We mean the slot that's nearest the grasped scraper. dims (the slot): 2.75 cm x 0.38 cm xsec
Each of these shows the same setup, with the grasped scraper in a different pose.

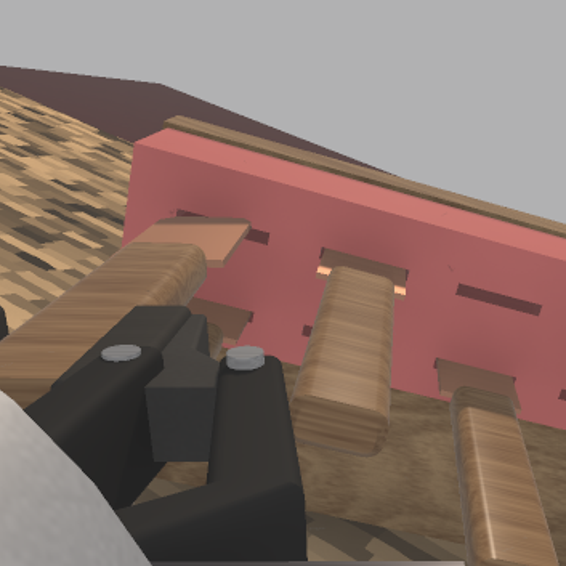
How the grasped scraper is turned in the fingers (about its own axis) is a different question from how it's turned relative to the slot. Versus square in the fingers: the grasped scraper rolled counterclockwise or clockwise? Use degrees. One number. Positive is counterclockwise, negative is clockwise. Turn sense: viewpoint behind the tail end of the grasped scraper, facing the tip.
-1

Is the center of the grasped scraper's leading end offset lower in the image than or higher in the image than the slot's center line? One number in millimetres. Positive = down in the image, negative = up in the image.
-2.7

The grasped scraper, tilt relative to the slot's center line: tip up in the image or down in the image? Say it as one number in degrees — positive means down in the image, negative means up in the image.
+2

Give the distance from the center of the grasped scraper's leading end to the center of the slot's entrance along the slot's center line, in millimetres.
0.6 mm

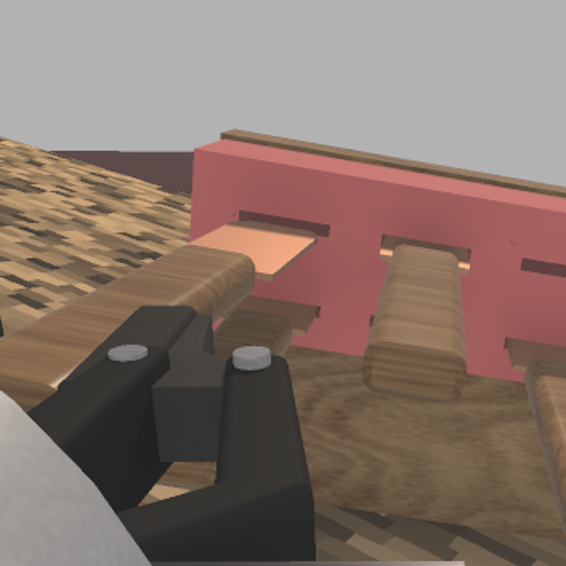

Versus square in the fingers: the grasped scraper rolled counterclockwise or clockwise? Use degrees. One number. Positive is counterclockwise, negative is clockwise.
-8

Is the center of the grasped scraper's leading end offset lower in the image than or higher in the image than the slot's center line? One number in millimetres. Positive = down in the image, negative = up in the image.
+0.3

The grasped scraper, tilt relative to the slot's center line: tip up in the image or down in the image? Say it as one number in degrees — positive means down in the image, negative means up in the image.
+1

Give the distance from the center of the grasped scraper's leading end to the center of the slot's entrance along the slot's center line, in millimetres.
4.3 mm

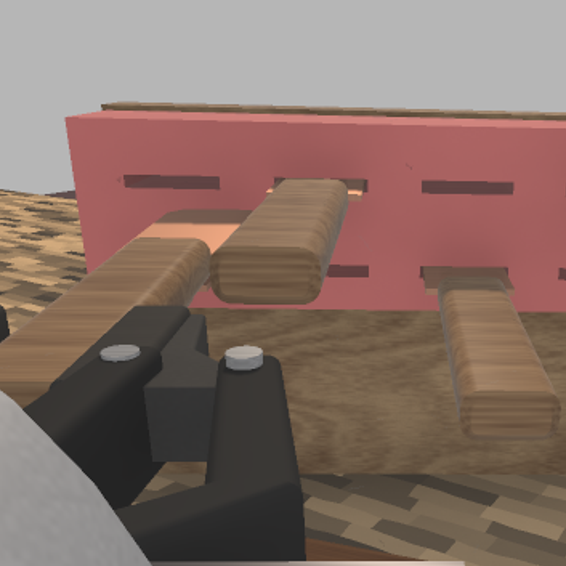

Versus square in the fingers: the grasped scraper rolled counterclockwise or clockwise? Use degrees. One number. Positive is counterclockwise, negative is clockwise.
0

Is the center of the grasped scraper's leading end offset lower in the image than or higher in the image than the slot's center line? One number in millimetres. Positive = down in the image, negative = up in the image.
+8.1

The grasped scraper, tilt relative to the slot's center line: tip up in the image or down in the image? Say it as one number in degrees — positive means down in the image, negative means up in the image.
-1

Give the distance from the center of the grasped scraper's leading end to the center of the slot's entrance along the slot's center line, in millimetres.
1.7 mm

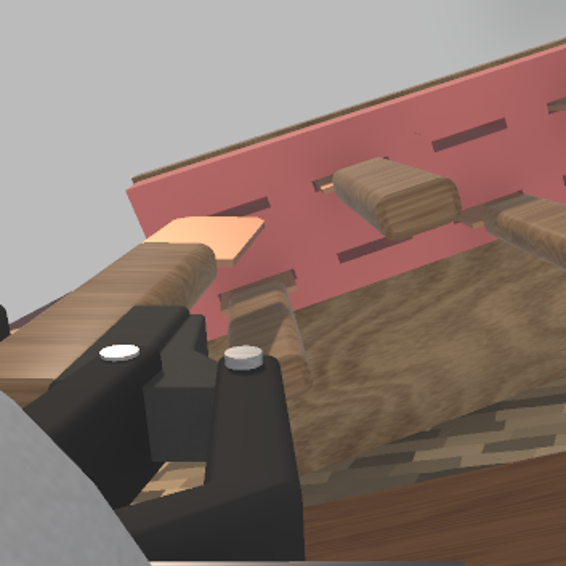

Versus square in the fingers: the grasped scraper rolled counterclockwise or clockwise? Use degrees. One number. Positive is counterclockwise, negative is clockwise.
0

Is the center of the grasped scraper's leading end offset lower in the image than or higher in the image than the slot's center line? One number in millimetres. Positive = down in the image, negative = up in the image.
-2.7

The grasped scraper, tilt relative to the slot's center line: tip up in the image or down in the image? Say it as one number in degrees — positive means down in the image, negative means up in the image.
-3

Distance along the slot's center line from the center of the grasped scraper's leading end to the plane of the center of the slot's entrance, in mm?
Can't tell exactly when looking along the axis: roughly 28 to 56 mm. A side view would settle it.
